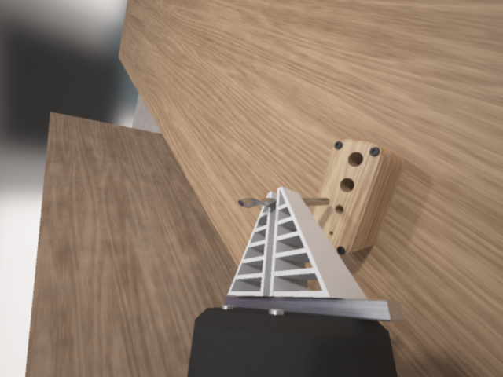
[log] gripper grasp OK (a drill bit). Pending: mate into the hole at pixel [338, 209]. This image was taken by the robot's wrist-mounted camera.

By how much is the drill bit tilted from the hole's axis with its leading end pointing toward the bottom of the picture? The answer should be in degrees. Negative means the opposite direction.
-0.5
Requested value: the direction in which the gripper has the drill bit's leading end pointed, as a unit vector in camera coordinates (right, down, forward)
[0.78, 0.03, 0.62]
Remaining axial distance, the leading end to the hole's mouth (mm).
10.4 mm
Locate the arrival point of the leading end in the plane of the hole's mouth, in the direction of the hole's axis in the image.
(334,201)
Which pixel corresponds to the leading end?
(326,201)
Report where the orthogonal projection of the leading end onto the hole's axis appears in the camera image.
(331,210)
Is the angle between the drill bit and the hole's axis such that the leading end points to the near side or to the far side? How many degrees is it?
Near side, 2.9°
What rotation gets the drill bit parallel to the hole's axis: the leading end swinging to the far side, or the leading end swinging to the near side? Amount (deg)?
Far side, 2.9°
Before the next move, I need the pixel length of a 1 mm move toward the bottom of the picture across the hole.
1.4
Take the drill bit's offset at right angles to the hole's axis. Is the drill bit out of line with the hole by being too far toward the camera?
No
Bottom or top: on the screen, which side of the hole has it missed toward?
top
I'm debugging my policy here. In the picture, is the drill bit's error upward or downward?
Upward
